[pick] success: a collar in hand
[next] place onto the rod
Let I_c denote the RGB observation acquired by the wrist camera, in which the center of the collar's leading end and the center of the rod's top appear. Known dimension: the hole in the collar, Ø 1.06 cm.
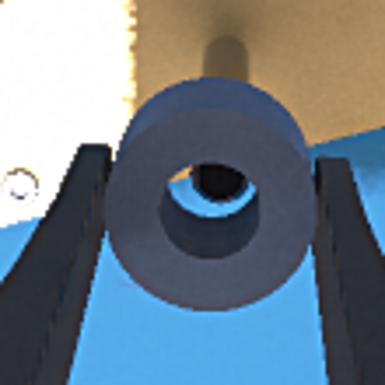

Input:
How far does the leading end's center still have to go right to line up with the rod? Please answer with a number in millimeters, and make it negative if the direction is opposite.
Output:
1
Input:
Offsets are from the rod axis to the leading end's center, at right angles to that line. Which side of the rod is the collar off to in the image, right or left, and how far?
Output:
Left, 1 mm
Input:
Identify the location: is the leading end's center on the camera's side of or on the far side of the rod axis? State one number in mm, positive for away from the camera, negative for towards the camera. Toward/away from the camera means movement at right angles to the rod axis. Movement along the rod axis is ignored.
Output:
-1
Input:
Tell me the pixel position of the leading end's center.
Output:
(212, 171)
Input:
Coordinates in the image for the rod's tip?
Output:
(220, 176)
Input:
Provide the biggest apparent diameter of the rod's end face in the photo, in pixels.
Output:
47
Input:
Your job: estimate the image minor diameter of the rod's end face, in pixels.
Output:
45
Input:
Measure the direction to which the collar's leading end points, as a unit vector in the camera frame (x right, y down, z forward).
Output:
[0.00, -0.17, 0.98]
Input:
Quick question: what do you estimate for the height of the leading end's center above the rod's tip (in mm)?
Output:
1
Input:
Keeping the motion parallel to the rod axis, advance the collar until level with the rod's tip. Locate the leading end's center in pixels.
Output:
(212, 167)
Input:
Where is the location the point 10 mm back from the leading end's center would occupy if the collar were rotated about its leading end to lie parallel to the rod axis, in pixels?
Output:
(210, 203)
